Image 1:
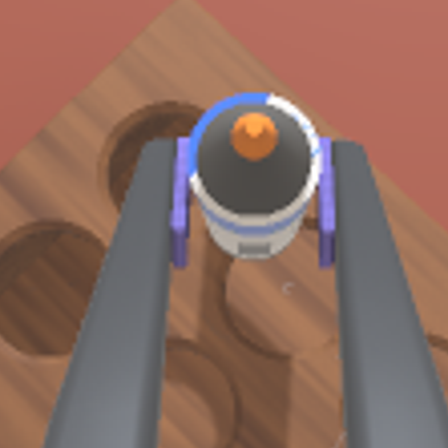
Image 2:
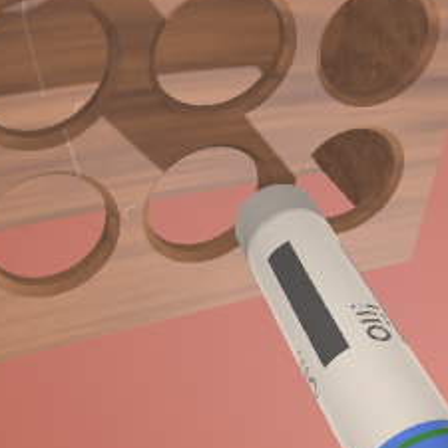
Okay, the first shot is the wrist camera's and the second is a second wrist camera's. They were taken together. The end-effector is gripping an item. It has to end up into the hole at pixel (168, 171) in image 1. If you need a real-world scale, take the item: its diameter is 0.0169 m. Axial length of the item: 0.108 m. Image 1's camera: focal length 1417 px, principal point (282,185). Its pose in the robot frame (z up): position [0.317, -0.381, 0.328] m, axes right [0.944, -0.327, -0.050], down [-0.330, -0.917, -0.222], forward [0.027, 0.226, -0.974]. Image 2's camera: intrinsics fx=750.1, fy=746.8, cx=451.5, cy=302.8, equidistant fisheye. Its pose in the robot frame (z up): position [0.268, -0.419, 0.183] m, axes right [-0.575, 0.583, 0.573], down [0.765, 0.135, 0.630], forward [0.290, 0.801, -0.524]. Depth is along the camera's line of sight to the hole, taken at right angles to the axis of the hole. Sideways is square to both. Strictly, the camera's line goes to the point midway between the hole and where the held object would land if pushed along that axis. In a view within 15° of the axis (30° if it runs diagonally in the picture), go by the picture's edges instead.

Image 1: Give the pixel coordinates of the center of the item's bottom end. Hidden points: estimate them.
(253,215)

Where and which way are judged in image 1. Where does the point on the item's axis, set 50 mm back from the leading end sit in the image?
(253,185)

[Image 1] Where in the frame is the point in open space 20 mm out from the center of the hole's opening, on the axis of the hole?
(153,144)

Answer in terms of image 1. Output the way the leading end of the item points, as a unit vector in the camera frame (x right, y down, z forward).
[-0.02, 0.11, 0.99]

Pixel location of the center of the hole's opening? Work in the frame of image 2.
(349,181)

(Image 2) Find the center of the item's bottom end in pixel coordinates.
(273,217)

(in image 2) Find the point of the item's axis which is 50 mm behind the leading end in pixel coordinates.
(376,396)

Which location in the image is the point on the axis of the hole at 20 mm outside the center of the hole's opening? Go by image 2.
(401,237)

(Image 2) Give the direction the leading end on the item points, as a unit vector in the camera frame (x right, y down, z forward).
[-0.47, -0.63, 0.62]

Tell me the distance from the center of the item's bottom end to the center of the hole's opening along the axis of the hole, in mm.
1.2 mm

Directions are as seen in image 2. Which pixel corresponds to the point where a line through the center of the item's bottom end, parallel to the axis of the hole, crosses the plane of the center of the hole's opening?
(271,214)

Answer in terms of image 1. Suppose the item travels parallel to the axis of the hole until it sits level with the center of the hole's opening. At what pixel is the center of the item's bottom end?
(254,216)

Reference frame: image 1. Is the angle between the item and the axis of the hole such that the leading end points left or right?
left

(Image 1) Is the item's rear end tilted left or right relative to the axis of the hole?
right

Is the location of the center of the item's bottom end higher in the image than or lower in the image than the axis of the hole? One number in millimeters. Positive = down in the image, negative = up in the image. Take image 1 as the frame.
8.7

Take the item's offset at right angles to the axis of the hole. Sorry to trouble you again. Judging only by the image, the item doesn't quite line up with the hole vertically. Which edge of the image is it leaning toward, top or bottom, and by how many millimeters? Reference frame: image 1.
Bottom, 8.7 mm

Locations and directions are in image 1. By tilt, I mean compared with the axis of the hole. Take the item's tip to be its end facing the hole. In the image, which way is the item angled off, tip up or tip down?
Tip up

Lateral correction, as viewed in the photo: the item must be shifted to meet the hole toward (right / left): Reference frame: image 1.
Left

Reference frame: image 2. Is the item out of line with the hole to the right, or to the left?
left
